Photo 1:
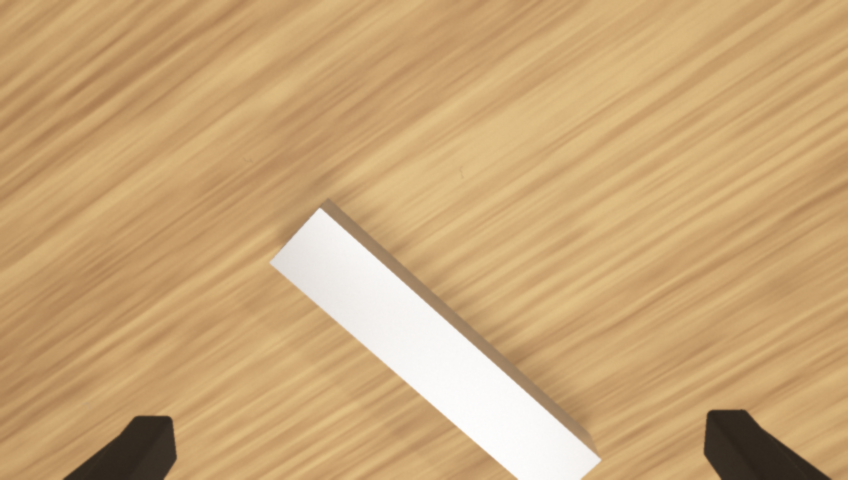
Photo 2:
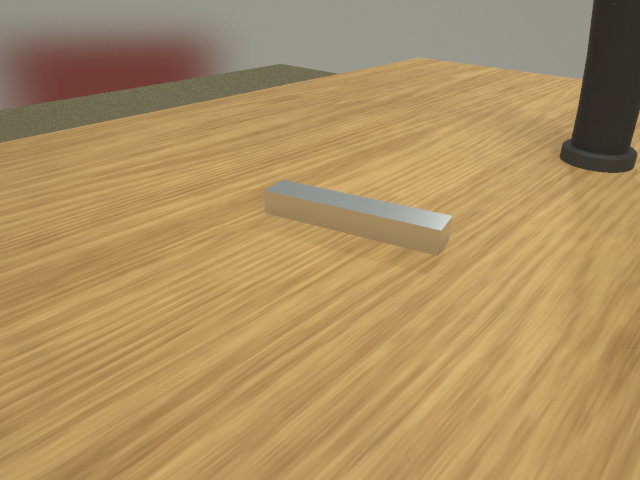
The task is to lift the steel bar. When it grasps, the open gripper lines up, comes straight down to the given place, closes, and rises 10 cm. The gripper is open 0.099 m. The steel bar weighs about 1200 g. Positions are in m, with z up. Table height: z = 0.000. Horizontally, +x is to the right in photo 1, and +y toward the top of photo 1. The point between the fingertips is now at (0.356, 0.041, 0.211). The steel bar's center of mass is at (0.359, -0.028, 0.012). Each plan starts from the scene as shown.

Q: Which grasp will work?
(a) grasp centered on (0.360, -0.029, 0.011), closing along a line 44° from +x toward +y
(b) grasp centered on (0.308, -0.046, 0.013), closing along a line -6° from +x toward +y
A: (a)

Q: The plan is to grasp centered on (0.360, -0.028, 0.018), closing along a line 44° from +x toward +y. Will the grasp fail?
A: No.

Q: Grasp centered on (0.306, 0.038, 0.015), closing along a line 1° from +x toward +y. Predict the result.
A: It slips out as the fingers close.

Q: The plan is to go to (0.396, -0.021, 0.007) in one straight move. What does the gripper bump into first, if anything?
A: The steel bar

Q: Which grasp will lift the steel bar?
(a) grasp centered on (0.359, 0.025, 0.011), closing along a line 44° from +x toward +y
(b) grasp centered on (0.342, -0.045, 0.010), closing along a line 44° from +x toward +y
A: (b)

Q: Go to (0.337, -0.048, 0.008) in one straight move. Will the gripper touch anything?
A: Yes

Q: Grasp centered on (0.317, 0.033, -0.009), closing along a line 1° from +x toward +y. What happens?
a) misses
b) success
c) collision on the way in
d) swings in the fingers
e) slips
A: c

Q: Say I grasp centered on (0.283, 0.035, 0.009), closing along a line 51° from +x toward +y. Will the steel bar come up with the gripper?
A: No

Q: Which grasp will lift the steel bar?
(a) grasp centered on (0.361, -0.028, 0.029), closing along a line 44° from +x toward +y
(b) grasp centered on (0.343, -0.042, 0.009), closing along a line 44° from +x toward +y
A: (b)

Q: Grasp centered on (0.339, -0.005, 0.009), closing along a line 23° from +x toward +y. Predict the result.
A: It swings in the fingers, since they grip too far from its center of mass.

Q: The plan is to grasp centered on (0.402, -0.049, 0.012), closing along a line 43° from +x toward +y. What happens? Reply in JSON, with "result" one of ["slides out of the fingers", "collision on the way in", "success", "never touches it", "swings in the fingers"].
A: {"result": "swings in the fingers"}
